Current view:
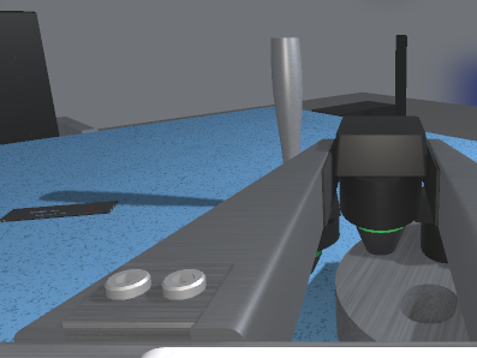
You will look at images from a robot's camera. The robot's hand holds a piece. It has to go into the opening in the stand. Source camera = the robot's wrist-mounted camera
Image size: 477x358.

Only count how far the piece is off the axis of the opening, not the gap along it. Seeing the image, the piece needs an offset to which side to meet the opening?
The right
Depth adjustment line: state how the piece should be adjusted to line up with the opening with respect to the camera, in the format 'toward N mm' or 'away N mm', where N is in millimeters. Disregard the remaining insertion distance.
away 5.5 mm
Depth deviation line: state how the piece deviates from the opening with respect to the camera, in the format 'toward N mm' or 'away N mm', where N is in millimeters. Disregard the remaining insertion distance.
toward 5.5 mm
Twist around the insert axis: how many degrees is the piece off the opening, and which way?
16°, counterclockwise
